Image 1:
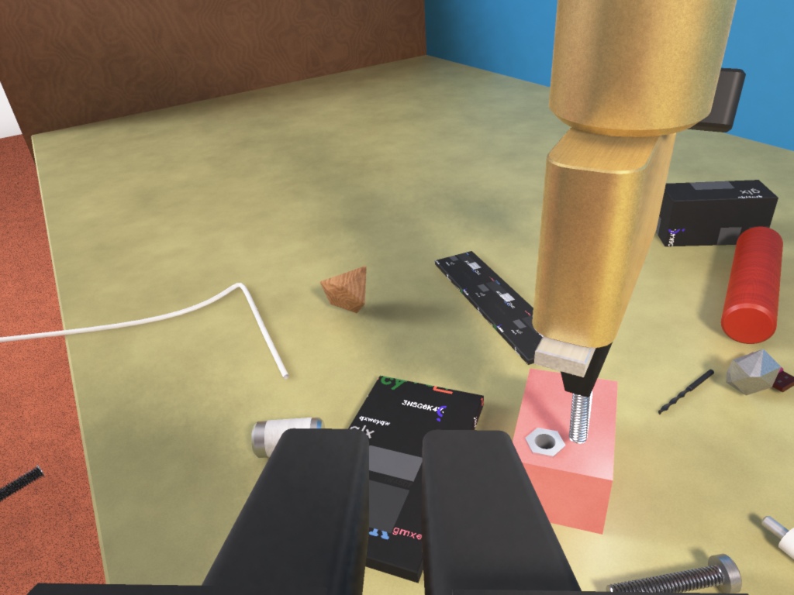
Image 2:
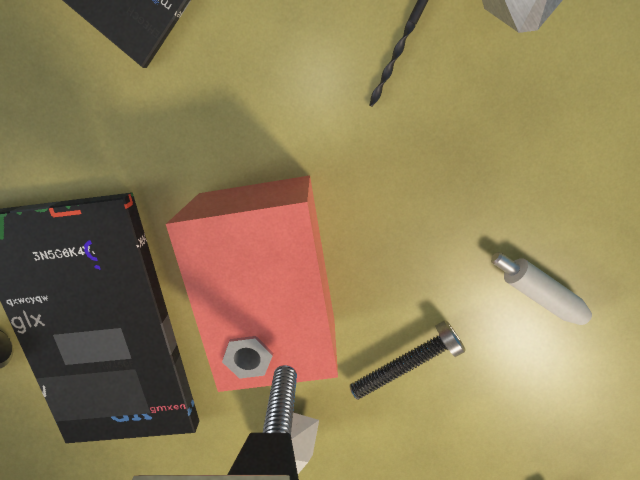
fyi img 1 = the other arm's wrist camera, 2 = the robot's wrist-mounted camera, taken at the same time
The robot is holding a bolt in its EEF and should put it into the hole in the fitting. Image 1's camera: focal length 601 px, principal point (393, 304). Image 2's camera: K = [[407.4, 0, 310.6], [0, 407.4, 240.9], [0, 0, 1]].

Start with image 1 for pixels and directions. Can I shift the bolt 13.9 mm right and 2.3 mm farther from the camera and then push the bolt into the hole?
No. That move goes the wrong way. Shift the bolt 13.9 mm left and 2.3 mm farther from the camera. Then slide it straight in.
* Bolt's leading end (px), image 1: (577, 437)
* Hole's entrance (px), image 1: (545, 441)
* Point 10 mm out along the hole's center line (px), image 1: (546, 425)
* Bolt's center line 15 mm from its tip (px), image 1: (580, 412)
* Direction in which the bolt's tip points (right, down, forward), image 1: [0.09, 0.83, 0.54]
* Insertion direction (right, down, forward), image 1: [0.08, 0.83, 0.55]
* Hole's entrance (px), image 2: (247, 359)
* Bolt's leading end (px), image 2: (285, 374)
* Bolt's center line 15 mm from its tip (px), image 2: (280, 407)
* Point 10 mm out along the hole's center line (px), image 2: (242, 378)
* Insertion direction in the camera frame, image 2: [0.02, -0.36, 0.93]
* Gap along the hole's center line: 8.1 mm
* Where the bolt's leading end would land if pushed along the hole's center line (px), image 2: (287, 358)
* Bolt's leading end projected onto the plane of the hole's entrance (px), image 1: (576, 450)

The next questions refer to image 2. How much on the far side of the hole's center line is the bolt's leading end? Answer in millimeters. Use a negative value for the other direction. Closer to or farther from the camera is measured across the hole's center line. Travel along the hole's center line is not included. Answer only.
-3.1
